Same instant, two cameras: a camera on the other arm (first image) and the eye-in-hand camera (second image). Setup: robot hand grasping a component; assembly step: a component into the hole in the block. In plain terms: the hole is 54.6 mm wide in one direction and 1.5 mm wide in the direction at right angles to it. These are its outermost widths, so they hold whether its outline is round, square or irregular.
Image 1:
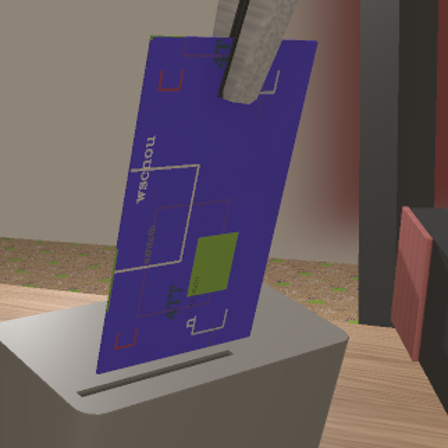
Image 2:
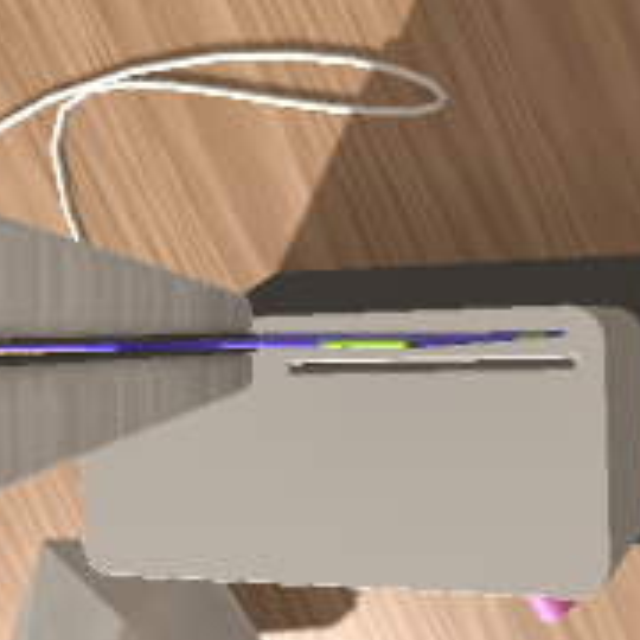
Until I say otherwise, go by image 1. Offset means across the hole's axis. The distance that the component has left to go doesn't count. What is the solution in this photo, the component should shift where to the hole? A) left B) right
A
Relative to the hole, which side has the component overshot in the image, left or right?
Right
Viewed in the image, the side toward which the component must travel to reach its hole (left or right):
Left
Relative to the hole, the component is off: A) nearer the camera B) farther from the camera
A
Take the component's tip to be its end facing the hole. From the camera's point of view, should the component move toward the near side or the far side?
Toward the far side.
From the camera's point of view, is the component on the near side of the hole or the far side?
The near side.
